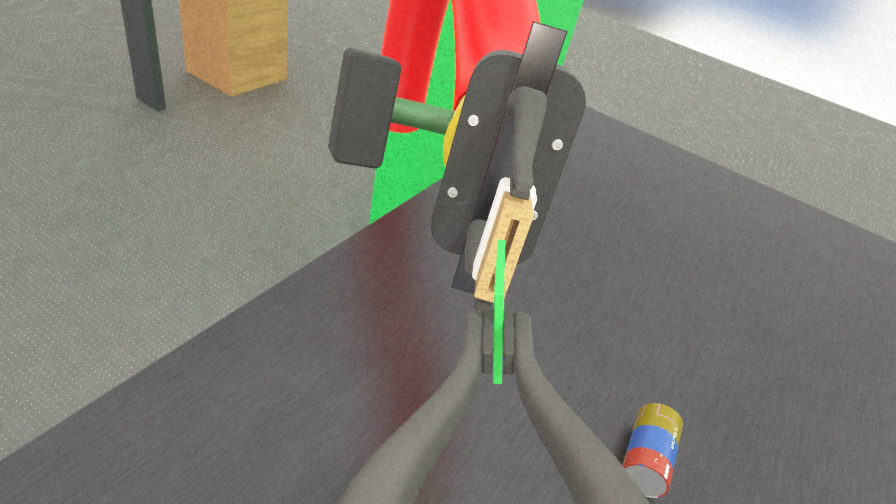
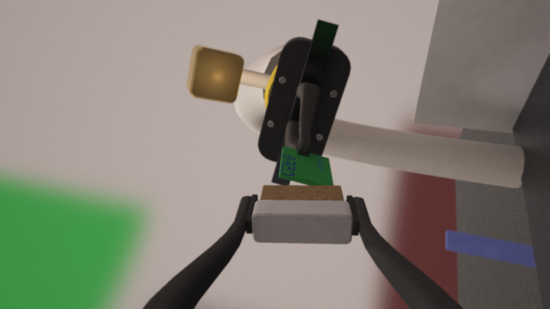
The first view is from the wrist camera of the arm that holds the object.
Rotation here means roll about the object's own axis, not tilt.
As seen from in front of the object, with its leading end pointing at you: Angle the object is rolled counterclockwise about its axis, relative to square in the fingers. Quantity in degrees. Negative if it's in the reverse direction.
0
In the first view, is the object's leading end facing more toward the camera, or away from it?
Away
